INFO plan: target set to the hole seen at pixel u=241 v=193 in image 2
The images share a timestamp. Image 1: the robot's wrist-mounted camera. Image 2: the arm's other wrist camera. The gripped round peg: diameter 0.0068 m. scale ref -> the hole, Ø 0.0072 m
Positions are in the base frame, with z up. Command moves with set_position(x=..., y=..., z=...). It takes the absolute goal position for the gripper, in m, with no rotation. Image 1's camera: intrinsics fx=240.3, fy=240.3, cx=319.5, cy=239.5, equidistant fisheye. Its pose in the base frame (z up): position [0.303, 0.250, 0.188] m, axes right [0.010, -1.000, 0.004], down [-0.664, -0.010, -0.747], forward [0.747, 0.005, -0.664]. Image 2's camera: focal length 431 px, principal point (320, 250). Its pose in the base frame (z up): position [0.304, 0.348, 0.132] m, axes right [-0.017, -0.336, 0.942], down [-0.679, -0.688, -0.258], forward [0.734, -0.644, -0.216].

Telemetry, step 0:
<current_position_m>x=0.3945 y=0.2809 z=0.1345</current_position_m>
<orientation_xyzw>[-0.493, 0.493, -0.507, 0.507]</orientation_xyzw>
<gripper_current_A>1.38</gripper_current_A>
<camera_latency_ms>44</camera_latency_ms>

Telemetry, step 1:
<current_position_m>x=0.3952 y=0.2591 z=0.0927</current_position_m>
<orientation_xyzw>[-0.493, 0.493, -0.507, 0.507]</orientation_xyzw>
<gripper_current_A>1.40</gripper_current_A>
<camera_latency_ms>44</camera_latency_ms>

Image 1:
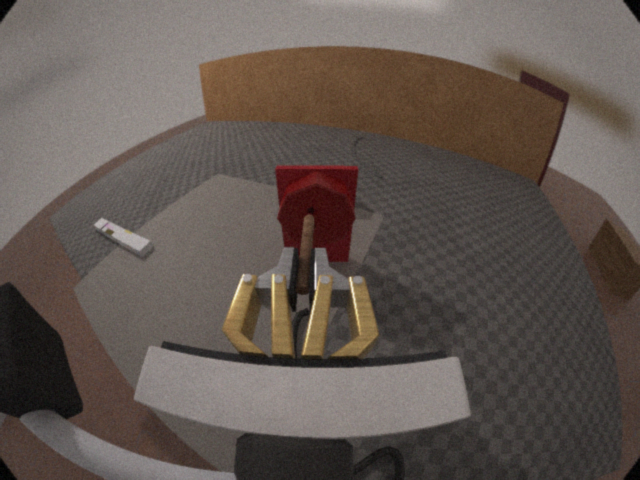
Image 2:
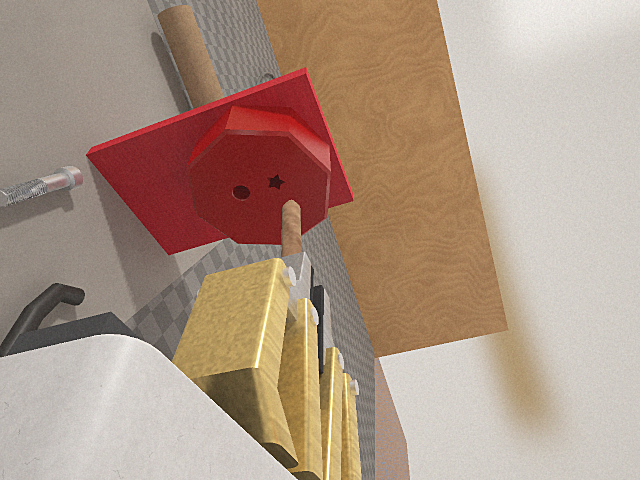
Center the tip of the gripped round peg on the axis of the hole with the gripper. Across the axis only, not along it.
set_position(x=0.3952, y=0.2588, z=0.0690)
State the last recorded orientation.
[-0.493, 0.493, -0.507, 0.507]
